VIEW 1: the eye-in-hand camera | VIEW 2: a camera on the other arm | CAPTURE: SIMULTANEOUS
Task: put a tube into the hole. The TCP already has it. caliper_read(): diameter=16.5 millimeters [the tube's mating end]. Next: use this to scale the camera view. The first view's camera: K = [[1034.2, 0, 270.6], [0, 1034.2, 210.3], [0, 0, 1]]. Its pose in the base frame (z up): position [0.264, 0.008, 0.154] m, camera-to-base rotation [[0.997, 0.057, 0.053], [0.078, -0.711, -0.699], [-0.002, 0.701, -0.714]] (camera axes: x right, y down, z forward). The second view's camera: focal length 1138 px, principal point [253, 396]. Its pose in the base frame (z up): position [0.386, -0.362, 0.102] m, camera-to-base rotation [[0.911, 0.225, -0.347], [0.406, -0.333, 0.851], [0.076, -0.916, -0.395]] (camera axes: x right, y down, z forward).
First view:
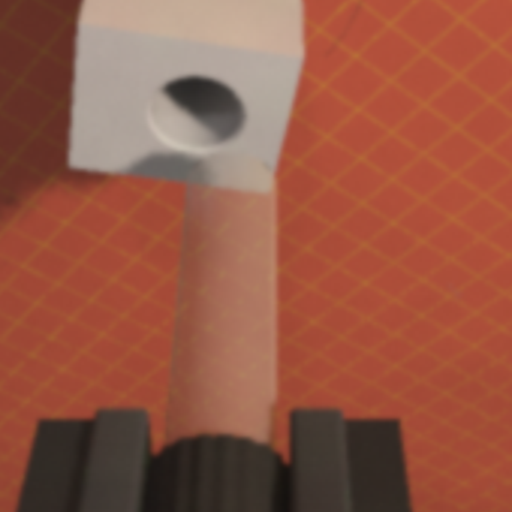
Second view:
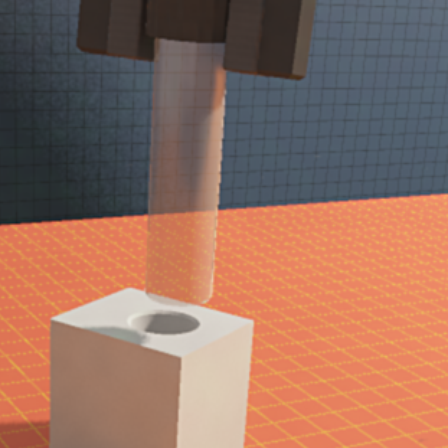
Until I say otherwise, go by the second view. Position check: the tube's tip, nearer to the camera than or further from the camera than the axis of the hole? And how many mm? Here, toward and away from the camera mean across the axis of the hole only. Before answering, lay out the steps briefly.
The second view: leading end at [178, 296], hole at [163, 322]
The first view: leading end at [231, 181], hole at [196, 115]
Let g be the gap along the axis, d the offset away from the second view's camera, and s the offset to the right in the second view
s ≈ 3.3 mm
In the second view it looks 6.4 mm out along the axis: 0.94 g + 0.34 d = 6.4
In the first view it looks 11.6 mm out along the axis: 0.63 g - 0.68 d - 0.38 s = 11.6
Solving: g = 10.2 mm, d = -9.4 mm
So: nearer, 9.4 mm
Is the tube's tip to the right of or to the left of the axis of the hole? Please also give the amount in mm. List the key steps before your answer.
Leading end at [178, 296], hole at [163, 322]
Gap along the axis ≈ 10.2 mm
Pushed straight in, it lands at [176, 335]
Its miss has a component of 13.1 px to the right
Scale that way ≈ 3.96 px/mm
Offset = 13.1 / 3.96 = 3.3 mm
So: right, 3.3 mm
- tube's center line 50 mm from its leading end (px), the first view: [221, 406]
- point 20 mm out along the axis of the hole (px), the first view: [190, 188]
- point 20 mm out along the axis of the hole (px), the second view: [167, 246]
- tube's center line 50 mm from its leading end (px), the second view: [189, 89]
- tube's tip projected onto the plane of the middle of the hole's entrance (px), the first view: [232, 145]
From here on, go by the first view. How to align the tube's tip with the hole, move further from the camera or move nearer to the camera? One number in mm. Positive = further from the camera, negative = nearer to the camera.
-6.8
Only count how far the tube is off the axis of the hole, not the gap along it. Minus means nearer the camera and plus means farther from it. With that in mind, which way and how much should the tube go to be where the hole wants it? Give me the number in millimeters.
-6.8 mm
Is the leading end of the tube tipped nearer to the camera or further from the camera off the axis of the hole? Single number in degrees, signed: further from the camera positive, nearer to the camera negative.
0
